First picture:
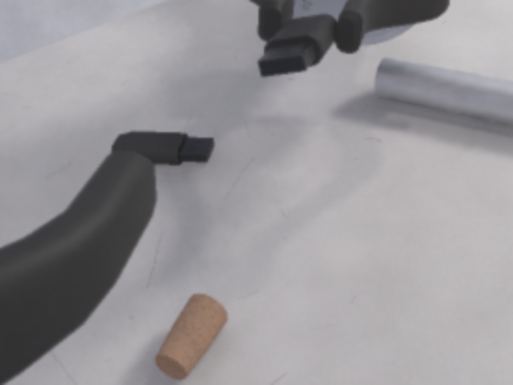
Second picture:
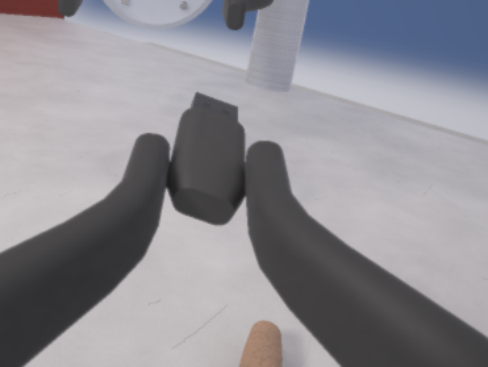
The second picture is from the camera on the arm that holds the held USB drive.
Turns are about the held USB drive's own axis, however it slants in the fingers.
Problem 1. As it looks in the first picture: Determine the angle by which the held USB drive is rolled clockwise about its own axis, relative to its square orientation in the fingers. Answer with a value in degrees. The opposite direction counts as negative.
-17

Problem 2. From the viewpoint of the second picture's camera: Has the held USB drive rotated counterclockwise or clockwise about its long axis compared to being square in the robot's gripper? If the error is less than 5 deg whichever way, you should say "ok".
Clockwise

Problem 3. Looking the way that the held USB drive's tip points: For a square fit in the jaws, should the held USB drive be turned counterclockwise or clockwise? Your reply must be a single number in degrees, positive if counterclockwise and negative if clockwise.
17
